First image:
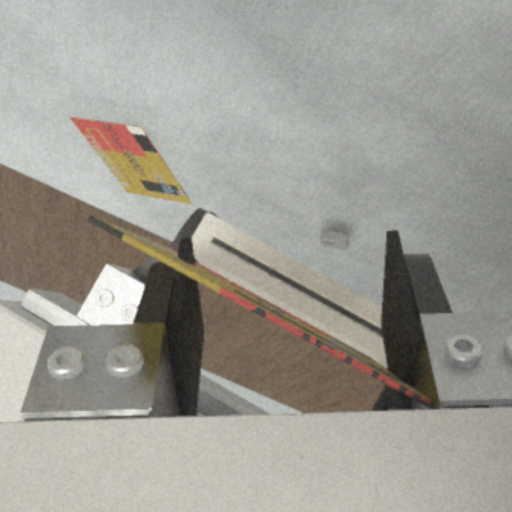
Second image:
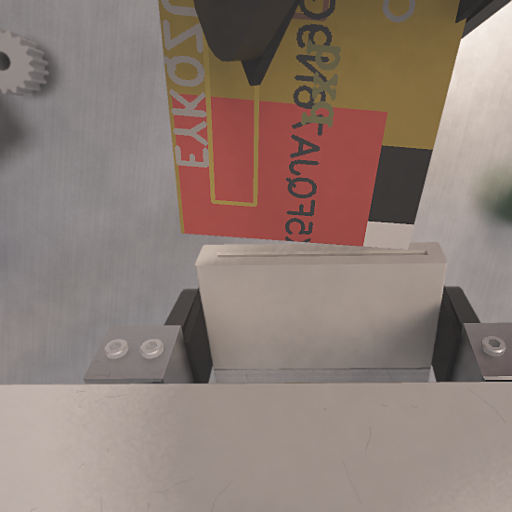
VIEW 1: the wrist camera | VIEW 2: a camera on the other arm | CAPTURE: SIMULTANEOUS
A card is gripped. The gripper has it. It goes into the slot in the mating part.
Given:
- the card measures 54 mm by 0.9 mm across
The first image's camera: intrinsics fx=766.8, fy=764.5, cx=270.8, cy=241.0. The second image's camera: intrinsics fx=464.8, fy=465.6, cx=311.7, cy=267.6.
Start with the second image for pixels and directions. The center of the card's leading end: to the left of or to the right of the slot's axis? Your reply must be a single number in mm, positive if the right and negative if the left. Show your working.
Tip at (295, 241), slot at (320, 253)
Gap along the axis ≈ 8.2 mm
Pushed straight in, it lands at (297, 270)
Its miss has a component of 23.9 px to the left
Scale that way ≈ 3.92 px/mm
Offset = 23.9 / 3.92 = 6.1 mm
=> -6.1

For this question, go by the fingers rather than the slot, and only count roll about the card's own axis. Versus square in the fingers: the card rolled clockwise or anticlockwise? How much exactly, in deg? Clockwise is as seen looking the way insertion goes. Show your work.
Across its tip, its midline runs from (187, 233) to (401, 248)
Square in the fingers, that would run from (191, 267) to (380, 219)
So it's rolled about 31° clockwise
=> Clockwise, 31 deg

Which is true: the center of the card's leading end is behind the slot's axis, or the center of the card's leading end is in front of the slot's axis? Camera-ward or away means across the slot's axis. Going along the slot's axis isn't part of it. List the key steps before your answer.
Tip at (295, 241), slot at (320, 253)
Gap along the axis ≈ 8.2 mm
Pushed straight in, it lands at (297, 270)
Its miss has a component of 16.1 px toward the viewer
Scale that way ≈ 2.02 px/mm
Offset = 16.1 / 2.02 = 8.0 mm
=> In front

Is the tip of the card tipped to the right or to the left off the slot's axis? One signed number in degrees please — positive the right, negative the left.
-6

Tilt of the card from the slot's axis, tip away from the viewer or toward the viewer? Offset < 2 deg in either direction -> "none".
Away

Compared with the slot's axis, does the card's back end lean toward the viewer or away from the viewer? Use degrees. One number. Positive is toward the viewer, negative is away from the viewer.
5
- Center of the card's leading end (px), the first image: (266, 302)
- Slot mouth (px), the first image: (304, 289)
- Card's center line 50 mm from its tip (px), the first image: (266, 307)
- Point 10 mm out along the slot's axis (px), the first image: (304, 284)
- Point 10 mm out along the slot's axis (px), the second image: (320, 219)
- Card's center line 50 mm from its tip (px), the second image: (314, 2)
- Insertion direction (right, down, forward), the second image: [0.02, 0.85, 0.53]
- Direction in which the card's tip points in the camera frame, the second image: [-0.09, 0.80, 0.60]
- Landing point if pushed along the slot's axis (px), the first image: (268, 306)
